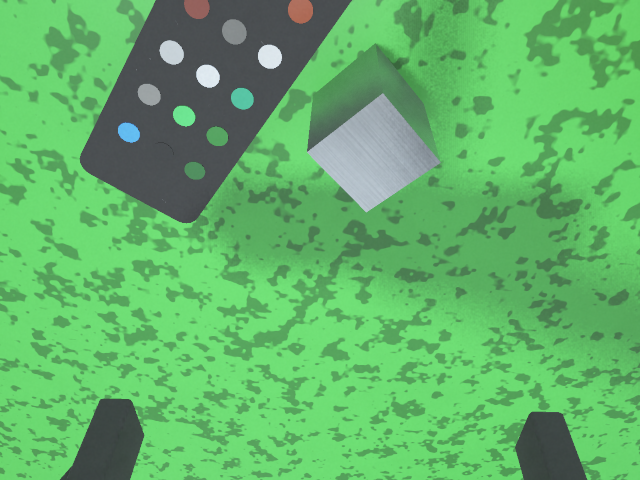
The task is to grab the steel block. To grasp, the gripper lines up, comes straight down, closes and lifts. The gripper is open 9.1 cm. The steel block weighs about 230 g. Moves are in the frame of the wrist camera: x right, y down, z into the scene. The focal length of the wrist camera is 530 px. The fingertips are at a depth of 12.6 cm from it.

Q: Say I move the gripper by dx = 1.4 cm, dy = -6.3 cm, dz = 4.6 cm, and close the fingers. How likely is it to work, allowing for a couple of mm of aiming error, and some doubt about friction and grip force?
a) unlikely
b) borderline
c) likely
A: a
